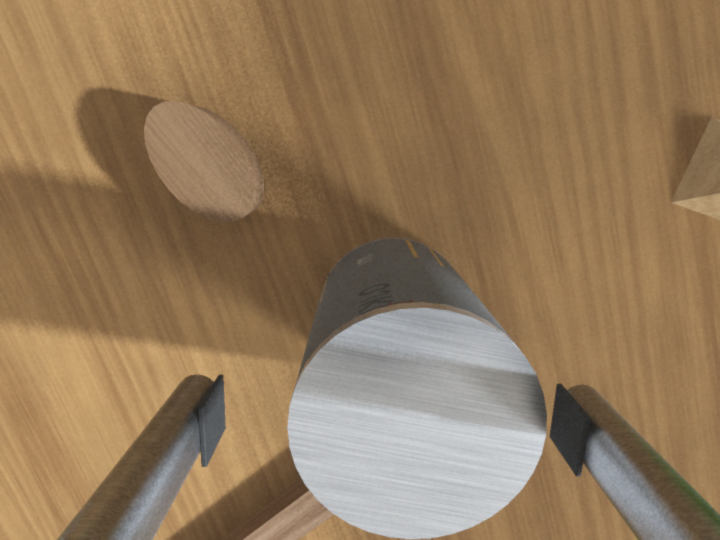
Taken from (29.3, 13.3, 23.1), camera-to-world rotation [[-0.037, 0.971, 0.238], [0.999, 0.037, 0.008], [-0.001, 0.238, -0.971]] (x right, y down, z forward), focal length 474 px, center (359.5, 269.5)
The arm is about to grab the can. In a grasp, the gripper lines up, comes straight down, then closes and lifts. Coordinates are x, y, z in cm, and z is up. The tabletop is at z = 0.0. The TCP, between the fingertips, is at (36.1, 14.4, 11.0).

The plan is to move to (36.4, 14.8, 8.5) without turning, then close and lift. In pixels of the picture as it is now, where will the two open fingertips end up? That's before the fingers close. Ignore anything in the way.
(257, 370) and (533, 377)

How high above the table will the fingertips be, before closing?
8.5 cm

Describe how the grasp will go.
It's held firmly, and lifts cleanly.
